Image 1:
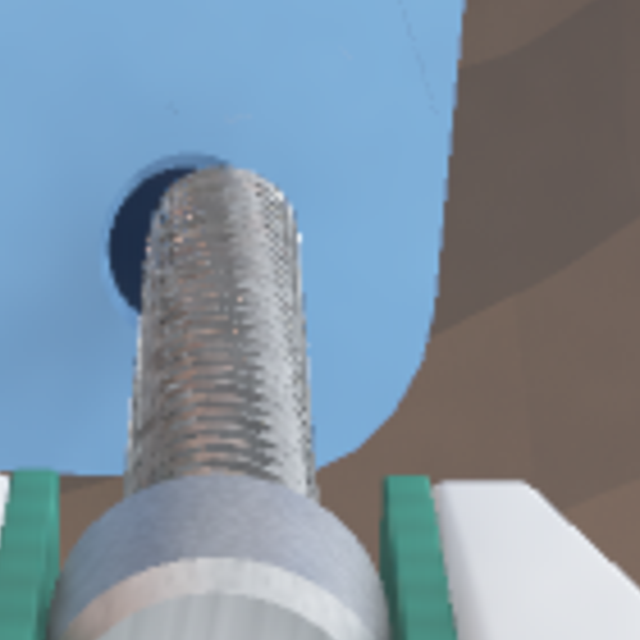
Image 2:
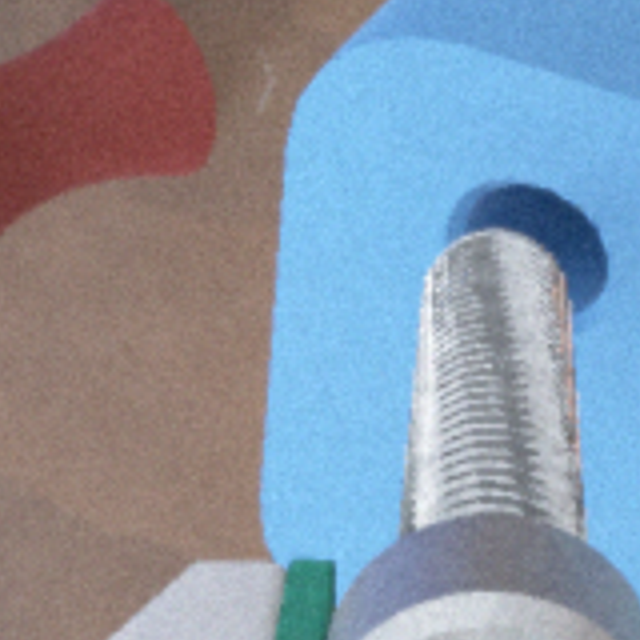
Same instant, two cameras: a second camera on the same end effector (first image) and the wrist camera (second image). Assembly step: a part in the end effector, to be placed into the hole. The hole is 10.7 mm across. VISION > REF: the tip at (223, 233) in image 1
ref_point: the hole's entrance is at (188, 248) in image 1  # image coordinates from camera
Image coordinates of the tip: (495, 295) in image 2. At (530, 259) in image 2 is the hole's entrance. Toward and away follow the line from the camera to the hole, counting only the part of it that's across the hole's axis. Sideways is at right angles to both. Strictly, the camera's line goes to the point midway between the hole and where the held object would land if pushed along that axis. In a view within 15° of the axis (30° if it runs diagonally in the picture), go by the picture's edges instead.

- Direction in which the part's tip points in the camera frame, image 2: [0.02, -0.18, 0.98]
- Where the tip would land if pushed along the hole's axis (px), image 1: (206, 227)

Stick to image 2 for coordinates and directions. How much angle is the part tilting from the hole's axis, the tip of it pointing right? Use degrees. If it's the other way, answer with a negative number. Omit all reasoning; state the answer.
-11.9
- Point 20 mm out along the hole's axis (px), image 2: (408, 434)
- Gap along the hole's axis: 3.1 mm
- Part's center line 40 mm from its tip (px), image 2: (492, 587)

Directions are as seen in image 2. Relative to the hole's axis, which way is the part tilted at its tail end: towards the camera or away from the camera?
Towards

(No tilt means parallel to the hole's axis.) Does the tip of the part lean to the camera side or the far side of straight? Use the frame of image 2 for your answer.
It leans to the far side, by 23.9°.

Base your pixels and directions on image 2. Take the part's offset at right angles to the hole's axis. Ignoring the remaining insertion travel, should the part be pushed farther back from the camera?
No.
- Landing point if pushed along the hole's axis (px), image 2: (512, 271)
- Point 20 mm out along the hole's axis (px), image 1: (311, 291)
